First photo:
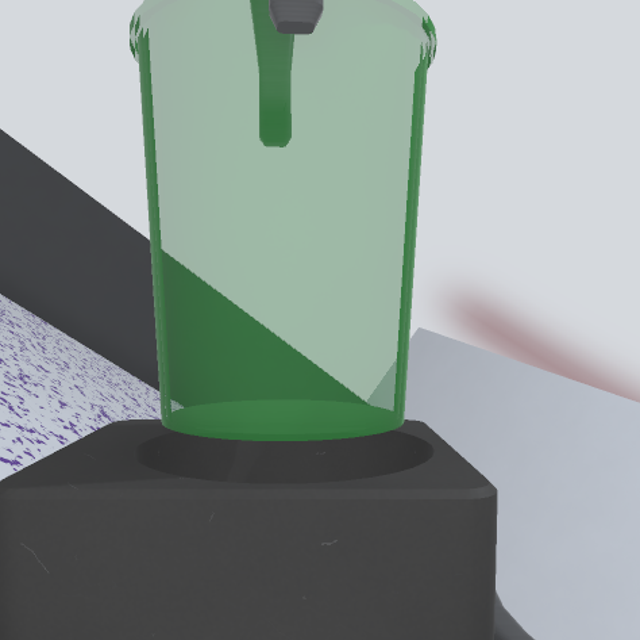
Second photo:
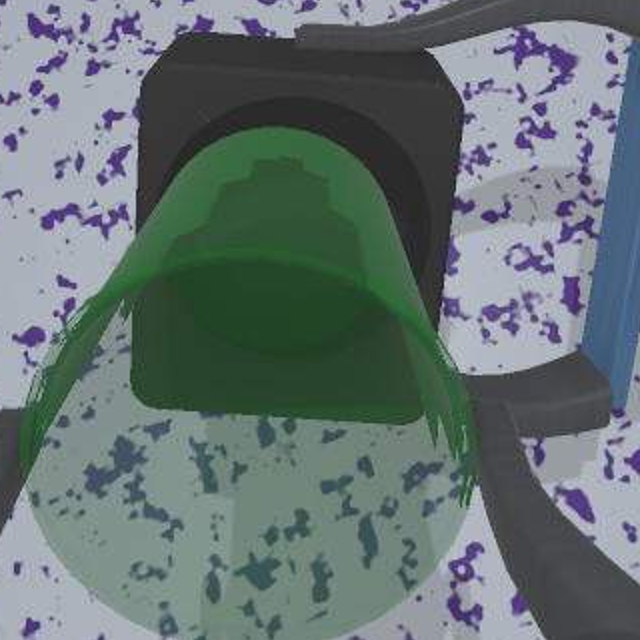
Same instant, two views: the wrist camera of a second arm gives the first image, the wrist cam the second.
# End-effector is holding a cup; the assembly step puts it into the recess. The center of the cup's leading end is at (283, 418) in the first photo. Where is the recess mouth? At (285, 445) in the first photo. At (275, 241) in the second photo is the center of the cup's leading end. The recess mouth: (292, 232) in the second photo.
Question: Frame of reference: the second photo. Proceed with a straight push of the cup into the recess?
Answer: Yes. It's lined up and straight, so push it straight in.
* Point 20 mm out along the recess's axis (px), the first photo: (284, 348)
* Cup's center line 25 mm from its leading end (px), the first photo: (283, 299)
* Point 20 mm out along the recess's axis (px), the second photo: (290, 271)
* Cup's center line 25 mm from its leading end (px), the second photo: (269, 294)
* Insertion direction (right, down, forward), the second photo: [-0.01, -0.24, 0.97]
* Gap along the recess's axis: 5.0 mm
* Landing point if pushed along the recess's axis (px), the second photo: (276, 232)
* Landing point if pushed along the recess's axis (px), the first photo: (283, 441)
